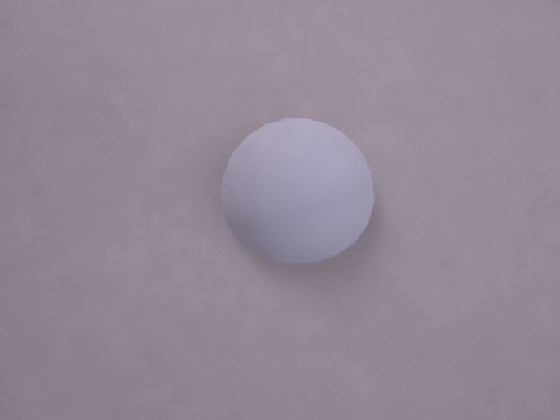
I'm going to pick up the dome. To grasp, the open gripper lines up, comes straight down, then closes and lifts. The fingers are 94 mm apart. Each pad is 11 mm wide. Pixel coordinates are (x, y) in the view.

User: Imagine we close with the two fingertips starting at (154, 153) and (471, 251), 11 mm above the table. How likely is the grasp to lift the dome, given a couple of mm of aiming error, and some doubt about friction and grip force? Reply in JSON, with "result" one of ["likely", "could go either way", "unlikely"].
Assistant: {"result": "could go either way"}
